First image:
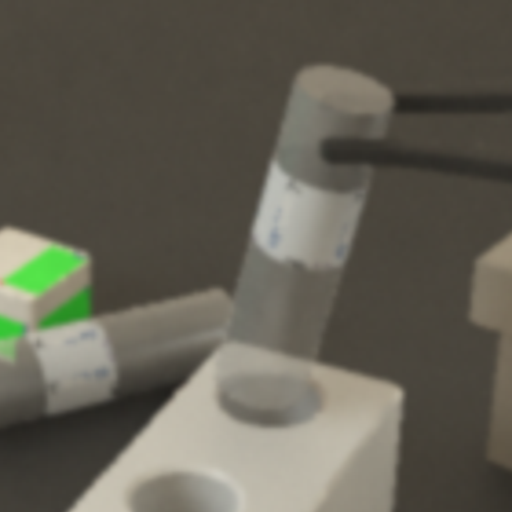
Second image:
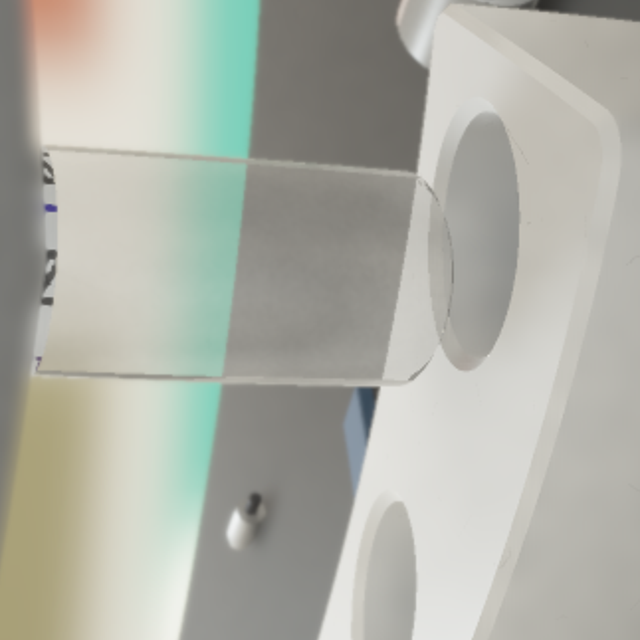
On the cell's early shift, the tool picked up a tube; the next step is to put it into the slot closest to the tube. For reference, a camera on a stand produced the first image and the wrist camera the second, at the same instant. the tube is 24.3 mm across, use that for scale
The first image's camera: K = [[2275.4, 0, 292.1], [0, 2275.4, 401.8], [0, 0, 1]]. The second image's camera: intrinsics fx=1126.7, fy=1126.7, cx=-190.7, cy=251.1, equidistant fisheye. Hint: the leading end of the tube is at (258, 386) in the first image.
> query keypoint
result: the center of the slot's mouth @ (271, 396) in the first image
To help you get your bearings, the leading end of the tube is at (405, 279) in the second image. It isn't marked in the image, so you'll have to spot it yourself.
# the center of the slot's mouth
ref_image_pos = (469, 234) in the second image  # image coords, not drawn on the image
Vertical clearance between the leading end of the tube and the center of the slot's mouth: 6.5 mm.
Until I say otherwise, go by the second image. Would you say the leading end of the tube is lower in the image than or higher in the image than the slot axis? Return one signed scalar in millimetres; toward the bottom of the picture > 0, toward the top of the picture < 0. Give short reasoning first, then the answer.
Tip at (405, 279), slot at (469, 234)
Gap along the axis ≈ 6.5 mm
Pushed straight in, it lands at (456, 281)
Its miss has a component of 48.1 px toward the bottom of the picture
Scale that way ≈ 8.89 px/mm
Offset = 48.1 / 8.89 = 5.4 mm
=> +5.4

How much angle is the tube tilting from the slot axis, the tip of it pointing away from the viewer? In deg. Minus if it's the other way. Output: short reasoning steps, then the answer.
If it were straight, the tube would be seen about 73° from end-on
It's seen about 61° from end-on
Its back end leans 73 - 61 = 12° toward the viewer, so its tip points away from the viewer
=> +12

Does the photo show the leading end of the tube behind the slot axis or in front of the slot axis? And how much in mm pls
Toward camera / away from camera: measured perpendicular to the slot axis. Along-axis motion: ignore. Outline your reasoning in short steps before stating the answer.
The second image: tip at (405, 279), slot at (469, 234)
The first image: tip at (258, 386), slot at (271, 396)
Let g be the gap along the axis, d the offset away from the second image's camera, and s the offset downward in the second image
s ≈ 5.4 mm
In the second image it looks 7.3 mm out along the axis: 0.94 g + 0.35 d - 0.01 s = 7.3
In the first image it looks -3.6 mm across the axis (right is positive): -1.0 d + 0.01 s = -3.6
Solving: g = 6.5 mm, d = 3.7 mm
=> Behind, 3.7 mm

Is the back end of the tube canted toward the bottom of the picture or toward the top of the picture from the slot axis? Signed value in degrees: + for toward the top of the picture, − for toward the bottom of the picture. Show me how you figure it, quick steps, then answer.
Tip at (405, 279)
30 mm back along its center line: (161, 266)
If it were straight, that would be at (151, 267)
The difference has a component of 2.4 px toward the top of the picture
At about 9.15 px/mm, that's 2.4 / 9.15 = 0.3 mm
Its back end leans asin(0.3 / 30) = 1° that way, so its tip points toward the bottom of the picture
=> +1
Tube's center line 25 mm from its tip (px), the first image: (281, 306)
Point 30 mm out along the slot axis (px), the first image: (275, 299)
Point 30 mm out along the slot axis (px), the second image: (213, 221)
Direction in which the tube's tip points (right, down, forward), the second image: [1.00, 0.05, -0.02]
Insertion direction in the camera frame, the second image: [0.97, 0.05, -0.23]
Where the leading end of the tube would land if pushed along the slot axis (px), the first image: (257, 406)

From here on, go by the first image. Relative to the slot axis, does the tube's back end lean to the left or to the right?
Right

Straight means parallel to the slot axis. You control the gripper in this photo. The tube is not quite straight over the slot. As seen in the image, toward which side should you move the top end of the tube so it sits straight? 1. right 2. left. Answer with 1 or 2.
2
